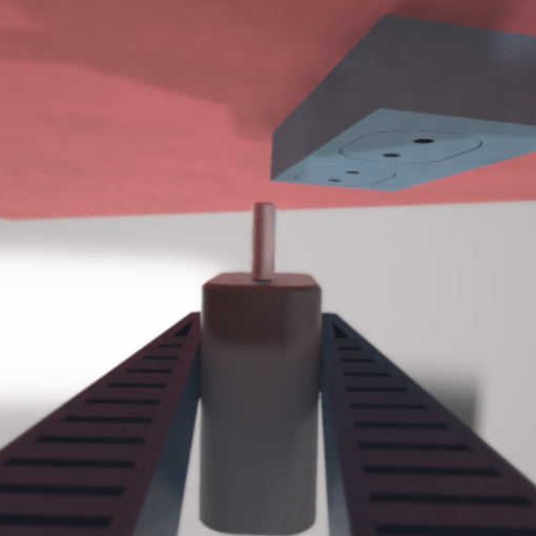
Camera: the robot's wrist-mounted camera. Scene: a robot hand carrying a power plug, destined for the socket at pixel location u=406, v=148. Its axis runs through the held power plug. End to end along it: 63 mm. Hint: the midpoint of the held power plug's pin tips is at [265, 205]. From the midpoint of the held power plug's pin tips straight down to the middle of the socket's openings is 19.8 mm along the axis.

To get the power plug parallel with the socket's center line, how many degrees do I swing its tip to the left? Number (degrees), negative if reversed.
-2
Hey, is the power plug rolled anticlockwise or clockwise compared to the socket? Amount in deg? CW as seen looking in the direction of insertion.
Anticlockwise, 13 degrees
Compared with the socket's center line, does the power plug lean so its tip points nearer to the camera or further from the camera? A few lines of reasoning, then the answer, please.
If it were straight, the power plug would be seen about 84° from end-on
It's seen about 87° from end-on
Its back end leans 87 - 84 = 3° further from the camera, so its tip points nearer to the camera
So: Nearer
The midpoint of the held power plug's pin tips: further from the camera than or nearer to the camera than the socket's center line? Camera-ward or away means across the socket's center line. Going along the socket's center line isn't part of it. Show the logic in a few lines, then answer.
Tip at [265, 205], socket at [406, 148]
Gap along the axis ≈ 19.8 mm
Pushed straight in, it lands at [270, 112]
Its miss has a component of 33.0 px nearer to the camera
Scale that way ≈ 1.03 px/mm
Offset = 33.0 / 1.03 = 32.0 mm
So: Nearer
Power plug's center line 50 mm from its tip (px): [261, 433]
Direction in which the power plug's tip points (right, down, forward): [0.02, -1.00, -0.08]
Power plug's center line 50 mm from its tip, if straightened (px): [252, 436]
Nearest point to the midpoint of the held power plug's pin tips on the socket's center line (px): [401, 224]
